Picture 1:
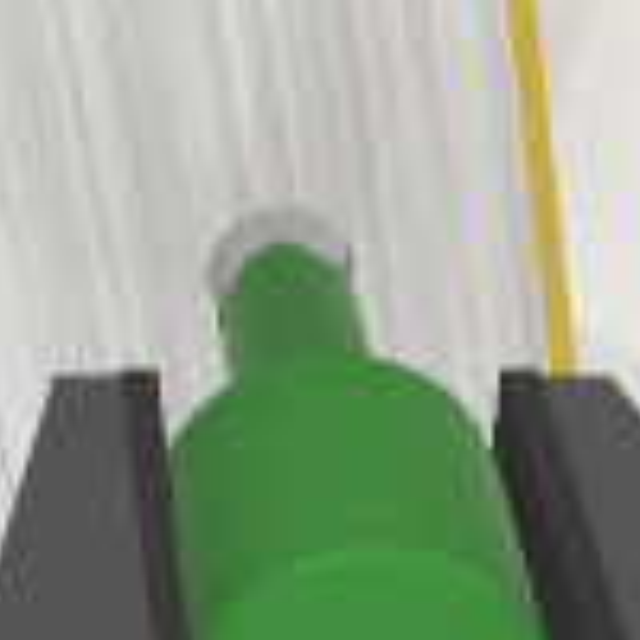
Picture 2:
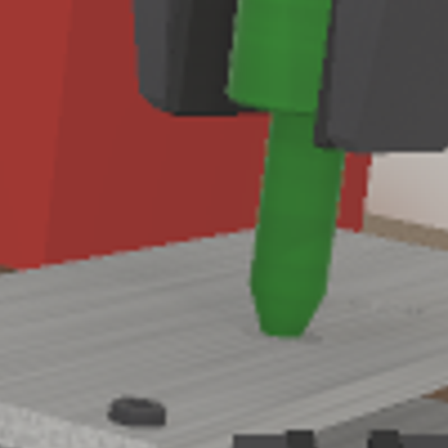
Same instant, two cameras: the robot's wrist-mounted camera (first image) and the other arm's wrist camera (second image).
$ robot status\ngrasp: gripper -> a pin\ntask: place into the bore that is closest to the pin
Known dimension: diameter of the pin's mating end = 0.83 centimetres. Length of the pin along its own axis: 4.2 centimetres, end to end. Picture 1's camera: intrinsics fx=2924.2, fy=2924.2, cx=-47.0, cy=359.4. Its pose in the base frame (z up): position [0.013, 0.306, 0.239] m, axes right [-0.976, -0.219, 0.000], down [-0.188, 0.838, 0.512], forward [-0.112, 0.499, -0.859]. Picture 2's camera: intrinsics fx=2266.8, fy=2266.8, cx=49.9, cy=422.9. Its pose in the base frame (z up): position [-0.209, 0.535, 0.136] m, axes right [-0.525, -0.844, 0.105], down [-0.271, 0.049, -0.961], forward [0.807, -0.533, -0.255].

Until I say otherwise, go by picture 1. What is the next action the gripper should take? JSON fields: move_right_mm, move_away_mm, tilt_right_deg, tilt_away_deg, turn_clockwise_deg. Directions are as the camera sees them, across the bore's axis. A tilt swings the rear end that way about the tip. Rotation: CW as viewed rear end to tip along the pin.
{"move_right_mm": 0.0, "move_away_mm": 0.0, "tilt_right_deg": 0, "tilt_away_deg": 0, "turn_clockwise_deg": 0}

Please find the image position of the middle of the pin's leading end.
(280, 273)

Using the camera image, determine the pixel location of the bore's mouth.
(280, 272)

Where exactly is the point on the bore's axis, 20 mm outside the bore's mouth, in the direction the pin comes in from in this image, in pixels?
(315, 451)

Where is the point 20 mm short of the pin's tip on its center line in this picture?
(316, 453)

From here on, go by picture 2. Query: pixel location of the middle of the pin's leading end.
(281, 333)

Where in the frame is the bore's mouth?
(281, 334)

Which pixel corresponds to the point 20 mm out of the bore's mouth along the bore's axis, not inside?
(306, 148)

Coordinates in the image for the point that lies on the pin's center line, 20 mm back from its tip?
(306, 147)

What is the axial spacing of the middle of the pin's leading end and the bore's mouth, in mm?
0.2

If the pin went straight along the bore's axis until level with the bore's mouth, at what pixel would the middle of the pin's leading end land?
(281, 334)

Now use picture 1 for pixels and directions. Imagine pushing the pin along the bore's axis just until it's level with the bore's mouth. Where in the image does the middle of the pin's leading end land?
(280, 272)
